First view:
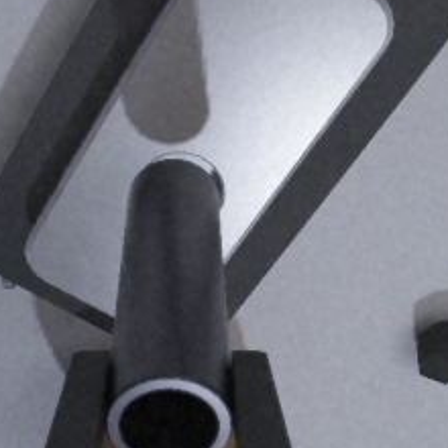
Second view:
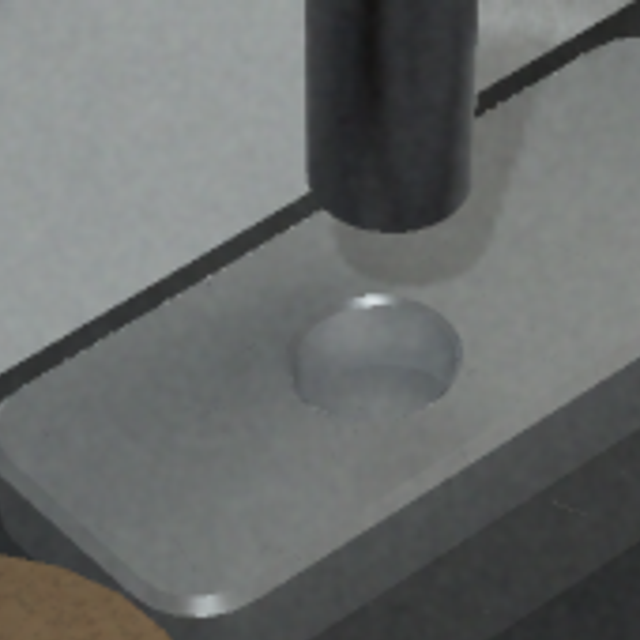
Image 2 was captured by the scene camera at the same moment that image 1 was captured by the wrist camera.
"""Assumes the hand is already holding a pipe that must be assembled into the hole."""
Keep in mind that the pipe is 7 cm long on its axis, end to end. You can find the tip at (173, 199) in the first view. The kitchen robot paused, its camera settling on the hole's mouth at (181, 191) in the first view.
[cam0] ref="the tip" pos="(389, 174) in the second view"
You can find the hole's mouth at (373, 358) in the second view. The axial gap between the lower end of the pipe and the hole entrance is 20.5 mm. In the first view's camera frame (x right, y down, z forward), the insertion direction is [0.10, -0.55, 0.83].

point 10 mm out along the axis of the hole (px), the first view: (176, 212)
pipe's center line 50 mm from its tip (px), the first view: (170, 344)
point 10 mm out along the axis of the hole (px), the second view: (365, 295)
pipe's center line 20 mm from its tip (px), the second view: (391, 40)
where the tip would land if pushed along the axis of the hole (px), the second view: (405, 306)
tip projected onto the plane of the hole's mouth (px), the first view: (182, 156)
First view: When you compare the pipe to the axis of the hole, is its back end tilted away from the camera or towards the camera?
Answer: towards
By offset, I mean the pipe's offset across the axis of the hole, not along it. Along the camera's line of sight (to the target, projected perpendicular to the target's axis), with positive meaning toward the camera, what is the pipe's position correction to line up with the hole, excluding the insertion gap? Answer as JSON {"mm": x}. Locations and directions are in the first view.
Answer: {"mm": -8.9}
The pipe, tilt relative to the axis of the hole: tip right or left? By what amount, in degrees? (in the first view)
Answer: left, 5°
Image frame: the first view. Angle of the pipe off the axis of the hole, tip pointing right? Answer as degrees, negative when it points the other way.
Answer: -5
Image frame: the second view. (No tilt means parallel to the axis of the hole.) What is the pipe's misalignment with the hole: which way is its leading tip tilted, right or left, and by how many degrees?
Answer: Left, 5 degrees
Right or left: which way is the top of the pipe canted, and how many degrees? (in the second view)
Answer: Right, 5 degrees
